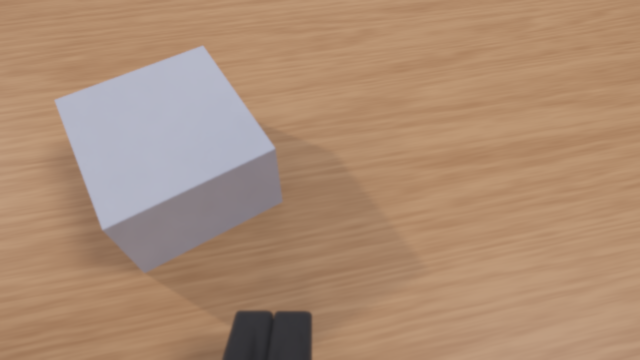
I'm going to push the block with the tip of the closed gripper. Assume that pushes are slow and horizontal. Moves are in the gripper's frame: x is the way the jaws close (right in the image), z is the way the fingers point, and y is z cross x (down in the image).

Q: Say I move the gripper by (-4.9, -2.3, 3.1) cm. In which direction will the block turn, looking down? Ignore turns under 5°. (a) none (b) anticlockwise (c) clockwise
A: c
